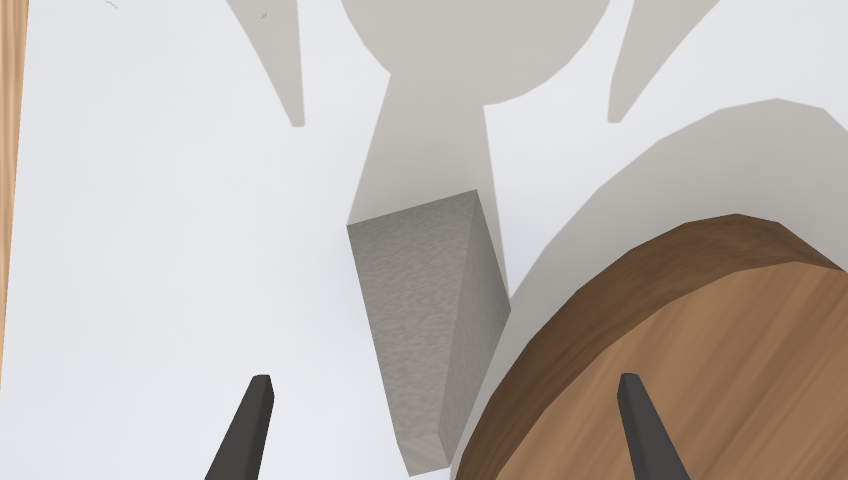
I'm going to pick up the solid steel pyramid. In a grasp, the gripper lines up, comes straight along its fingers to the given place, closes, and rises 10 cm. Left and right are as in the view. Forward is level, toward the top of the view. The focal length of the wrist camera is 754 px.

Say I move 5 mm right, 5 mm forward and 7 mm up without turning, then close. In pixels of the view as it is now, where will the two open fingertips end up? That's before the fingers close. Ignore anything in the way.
[288, 381] and [653, 380]

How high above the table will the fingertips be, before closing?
63 mm

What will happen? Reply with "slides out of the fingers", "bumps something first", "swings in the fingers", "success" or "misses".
success

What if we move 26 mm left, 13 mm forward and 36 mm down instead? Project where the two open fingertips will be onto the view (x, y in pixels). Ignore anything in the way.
[196, 261] and [485, 259]

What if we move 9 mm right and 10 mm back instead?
[317, 426] and [657, 426]
